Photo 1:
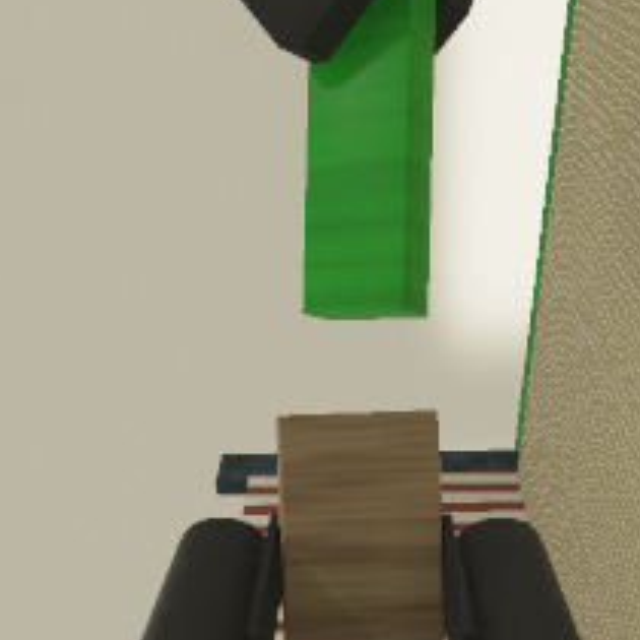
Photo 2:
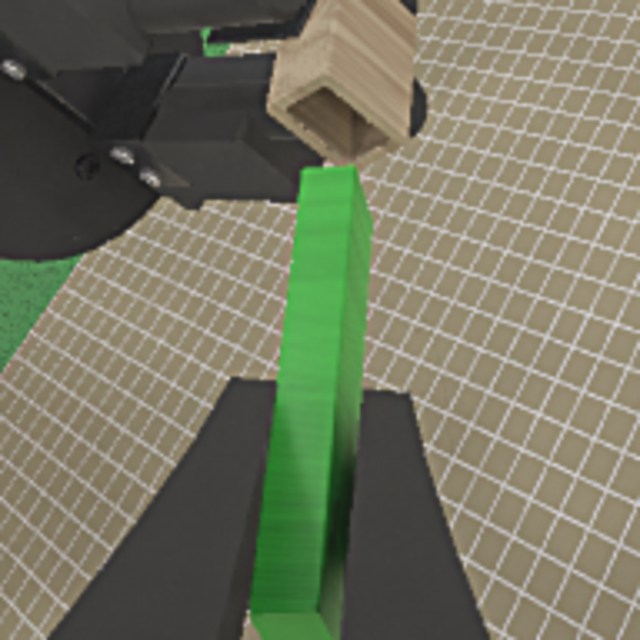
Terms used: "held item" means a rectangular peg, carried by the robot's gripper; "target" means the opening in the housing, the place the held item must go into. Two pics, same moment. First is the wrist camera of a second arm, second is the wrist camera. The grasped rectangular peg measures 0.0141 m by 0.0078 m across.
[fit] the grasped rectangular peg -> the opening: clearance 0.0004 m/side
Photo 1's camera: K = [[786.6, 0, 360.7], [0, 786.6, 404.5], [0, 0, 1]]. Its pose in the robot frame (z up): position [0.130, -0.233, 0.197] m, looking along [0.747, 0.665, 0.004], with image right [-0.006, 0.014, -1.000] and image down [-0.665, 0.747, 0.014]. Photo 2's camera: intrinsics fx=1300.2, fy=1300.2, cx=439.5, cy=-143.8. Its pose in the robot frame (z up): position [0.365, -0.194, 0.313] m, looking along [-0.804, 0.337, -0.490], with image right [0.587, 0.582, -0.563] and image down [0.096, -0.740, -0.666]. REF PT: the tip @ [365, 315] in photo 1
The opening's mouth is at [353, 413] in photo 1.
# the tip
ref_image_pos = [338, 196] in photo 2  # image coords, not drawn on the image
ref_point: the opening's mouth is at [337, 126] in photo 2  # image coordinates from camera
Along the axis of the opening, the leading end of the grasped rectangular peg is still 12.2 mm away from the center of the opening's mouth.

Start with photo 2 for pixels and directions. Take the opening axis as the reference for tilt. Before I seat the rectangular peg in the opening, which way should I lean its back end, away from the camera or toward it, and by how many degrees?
Toward the camera, by 4 degrees.
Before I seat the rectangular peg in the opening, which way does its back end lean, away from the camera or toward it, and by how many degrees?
Away from the camera, by 4 degrees.
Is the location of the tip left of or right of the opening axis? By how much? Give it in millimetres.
Right, 1.4 mm
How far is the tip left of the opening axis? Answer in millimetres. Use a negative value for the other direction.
-1.4
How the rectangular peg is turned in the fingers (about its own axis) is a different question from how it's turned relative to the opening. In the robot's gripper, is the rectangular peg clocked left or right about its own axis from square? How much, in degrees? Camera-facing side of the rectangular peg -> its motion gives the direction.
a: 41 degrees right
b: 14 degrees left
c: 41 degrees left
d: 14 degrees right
b
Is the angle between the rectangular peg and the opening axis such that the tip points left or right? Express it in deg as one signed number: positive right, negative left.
-1
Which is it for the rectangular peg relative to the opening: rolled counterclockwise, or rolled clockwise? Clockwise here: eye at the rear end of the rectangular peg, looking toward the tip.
Clockwise
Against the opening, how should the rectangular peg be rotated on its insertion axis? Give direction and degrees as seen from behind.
Anticlockwise 31°
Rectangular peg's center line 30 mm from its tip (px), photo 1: [371, 75]
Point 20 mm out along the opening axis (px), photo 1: [347, 253]
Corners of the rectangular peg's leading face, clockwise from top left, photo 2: [301, 169], [355, 165], [374, 223], [322, 227]
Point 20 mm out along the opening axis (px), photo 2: [323, 234]
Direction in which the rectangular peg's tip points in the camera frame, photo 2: [0.02, -0.64, 0.77]
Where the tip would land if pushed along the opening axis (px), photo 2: [346, 132]
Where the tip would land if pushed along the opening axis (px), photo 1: [369, 413]
